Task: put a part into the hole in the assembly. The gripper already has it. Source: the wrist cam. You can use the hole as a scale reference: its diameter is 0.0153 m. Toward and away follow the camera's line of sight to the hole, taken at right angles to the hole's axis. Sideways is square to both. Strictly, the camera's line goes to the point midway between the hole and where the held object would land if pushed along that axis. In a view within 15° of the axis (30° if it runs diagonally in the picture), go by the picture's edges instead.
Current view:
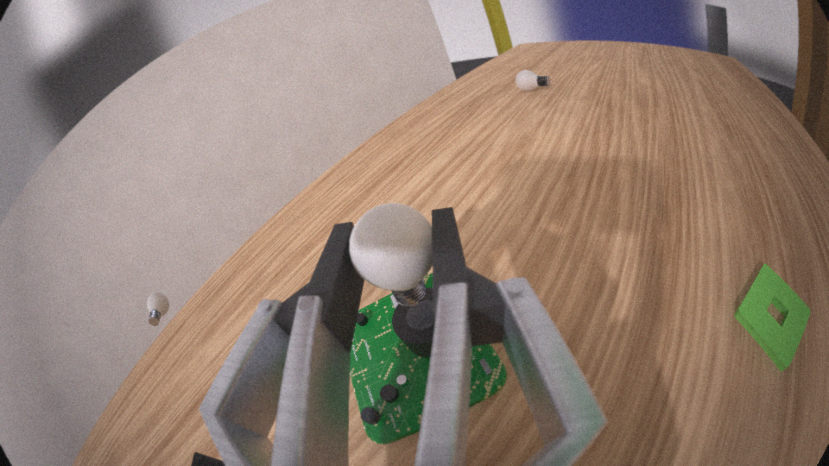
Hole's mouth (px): (422, 314)
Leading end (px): (410, 293)
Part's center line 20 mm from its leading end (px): (400, 266)
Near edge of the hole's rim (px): (430, 326)
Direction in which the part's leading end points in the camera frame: [0.18, 0.66, 0.73]
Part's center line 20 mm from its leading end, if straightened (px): (392, 262)
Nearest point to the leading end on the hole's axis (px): (414, 301)
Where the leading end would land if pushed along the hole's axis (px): (418, 306)
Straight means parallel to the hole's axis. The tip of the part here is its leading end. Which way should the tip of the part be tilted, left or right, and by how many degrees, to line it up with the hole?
Right, 6 degrees
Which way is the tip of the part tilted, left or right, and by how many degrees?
Left, 6 degrees
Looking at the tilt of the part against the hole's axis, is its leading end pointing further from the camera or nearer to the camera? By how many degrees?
10° further
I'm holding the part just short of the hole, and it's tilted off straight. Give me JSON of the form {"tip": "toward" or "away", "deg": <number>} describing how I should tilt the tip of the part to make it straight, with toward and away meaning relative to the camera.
{"tip": "toward", "deg": 10}
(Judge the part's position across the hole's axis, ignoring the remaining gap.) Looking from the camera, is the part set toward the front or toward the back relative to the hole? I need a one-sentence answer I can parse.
It is set toward the back.
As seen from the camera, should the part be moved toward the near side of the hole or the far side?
near
